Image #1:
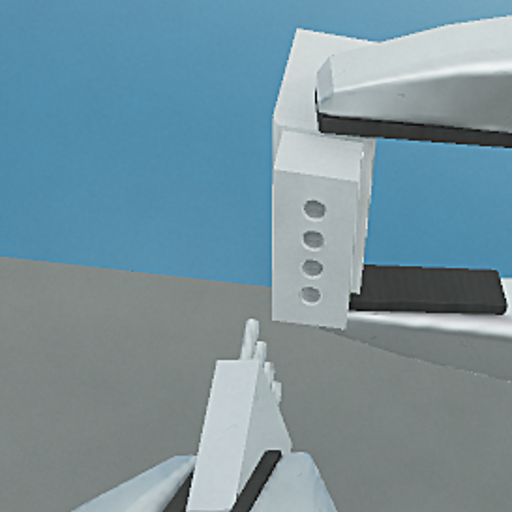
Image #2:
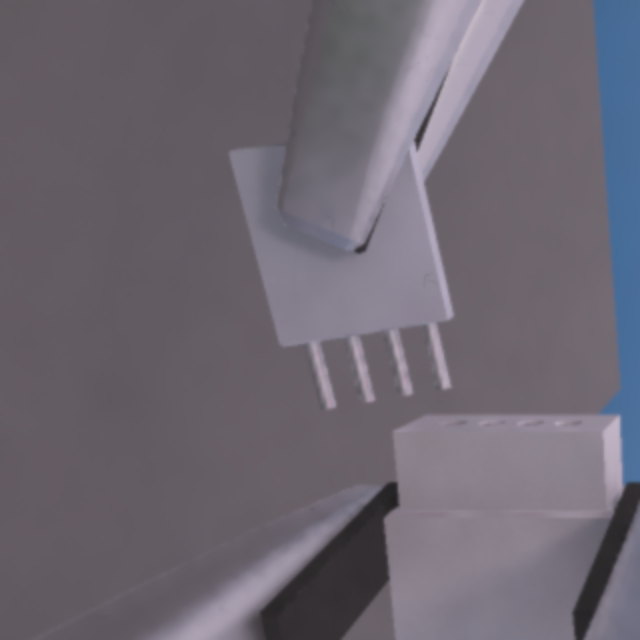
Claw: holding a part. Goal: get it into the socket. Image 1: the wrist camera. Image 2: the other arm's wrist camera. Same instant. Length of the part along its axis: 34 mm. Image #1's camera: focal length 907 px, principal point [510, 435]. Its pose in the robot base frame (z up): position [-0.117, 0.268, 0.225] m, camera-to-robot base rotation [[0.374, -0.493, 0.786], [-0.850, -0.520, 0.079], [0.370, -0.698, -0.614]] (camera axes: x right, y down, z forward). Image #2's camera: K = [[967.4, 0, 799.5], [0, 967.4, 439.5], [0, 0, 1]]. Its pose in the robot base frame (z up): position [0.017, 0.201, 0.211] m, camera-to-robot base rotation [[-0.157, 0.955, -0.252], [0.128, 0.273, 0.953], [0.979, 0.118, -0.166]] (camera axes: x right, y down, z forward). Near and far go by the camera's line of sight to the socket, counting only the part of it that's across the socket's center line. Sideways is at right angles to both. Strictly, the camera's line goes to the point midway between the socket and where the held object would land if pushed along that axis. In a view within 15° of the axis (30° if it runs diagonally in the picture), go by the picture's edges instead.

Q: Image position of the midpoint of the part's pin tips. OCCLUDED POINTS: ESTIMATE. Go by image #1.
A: [265, 355]

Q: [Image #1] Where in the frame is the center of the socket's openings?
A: [312, 255]

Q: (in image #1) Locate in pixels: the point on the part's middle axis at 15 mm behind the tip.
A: [251, 434]

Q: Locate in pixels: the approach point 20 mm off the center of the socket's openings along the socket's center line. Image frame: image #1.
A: [296, 347]

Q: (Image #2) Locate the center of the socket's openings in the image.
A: [511, 422]

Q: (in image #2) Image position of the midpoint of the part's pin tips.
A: [386, 398]

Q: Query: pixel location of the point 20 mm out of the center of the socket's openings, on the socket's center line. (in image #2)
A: [501, 269]

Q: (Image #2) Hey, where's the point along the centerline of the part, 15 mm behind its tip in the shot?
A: [360, 289]

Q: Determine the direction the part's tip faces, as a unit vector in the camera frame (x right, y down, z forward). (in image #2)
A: [0.14, 0.96, 0.22]

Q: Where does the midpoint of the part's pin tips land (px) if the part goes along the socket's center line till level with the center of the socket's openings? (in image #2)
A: [388, 413]

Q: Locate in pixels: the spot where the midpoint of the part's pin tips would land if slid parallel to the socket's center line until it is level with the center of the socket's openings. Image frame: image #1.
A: [267, 346]

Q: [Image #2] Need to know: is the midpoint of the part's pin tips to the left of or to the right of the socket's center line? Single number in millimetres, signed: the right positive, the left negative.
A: -15.5

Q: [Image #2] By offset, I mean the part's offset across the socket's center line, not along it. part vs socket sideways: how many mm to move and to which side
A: 15.5 mm, right

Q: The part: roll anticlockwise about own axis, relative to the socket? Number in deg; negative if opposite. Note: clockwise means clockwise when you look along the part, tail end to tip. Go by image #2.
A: +12

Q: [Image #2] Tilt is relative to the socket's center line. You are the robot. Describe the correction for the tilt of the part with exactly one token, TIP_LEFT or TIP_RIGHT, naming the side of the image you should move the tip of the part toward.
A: TIP_LEFT

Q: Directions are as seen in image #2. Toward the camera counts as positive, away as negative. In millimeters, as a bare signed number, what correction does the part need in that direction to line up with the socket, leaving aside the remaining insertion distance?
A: 12.6

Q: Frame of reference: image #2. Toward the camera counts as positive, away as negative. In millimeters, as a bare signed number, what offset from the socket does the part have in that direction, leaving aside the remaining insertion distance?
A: -12.6

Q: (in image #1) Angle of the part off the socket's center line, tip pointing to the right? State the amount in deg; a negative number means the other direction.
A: -2

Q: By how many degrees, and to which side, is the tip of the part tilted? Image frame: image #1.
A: 2° to the left

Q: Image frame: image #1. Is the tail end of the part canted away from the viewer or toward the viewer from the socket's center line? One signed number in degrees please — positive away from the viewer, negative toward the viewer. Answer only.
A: +8

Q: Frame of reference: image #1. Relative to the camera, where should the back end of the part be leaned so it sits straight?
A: Toward the camera
